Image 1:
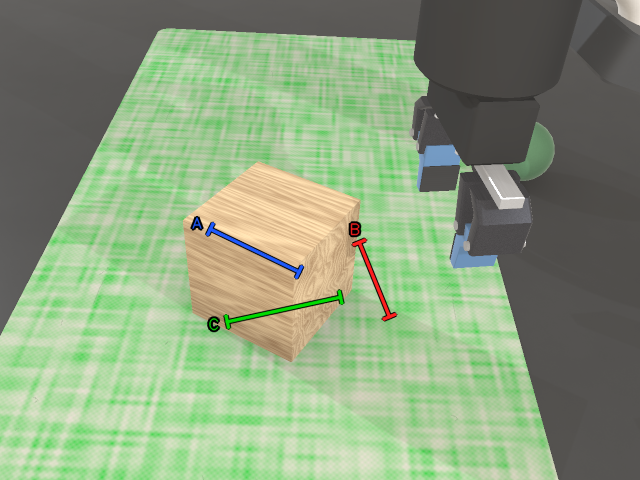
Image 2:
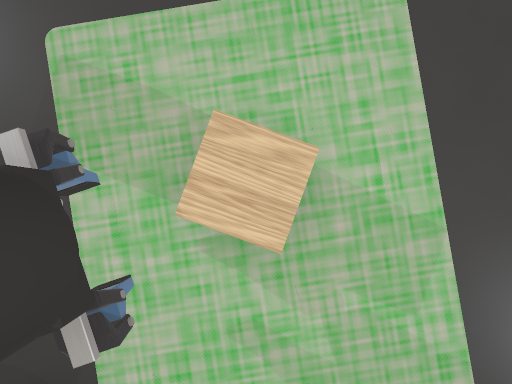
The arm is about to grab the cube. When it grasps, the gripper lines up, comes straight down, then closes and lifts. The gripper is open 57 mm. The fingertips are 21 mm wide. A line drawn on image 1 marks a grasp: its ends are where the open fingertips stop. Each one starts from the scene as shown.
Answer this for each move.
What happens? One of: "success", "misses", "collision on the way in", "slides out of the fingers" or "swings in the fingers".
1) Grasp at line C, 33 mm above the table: slides out of the fingers
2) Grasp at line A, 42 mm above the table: collision on the way in
